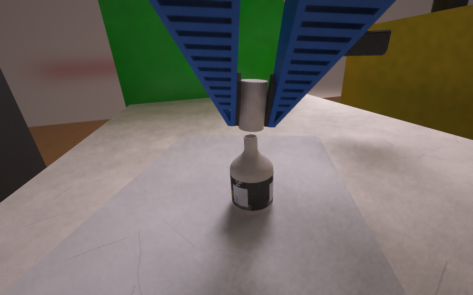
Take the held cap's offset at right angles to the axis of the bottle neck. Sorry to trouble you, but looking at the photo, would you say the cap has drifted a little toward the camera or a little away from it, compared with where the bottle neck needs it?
toward
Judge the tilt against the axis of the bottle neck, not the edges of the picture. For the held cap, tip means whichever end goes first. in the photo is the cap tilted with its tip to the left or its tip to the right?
left
